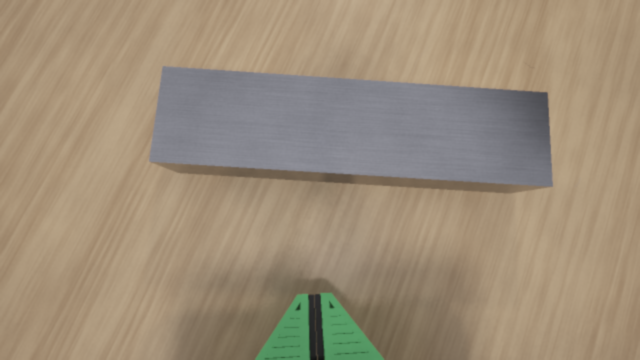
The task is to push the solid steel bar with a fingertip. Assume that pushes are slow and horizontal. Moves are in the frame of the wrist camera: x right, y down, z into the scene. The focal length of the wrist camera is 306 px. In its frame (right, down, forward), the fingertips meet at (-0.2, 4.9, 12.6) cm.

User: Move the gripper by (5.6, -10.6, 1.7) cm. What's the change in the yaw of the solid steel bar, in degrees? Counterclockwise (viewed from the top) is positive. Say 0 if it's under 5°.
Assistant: 37

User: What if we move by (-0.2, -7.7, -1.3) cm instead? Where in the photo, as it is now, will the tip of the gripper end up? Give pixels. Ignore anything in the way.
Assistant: (308, 104)

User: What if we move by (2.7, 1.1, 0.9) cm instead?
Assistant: (376, 317)

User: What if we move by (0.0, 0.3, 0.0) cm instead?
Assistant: (314, 307)
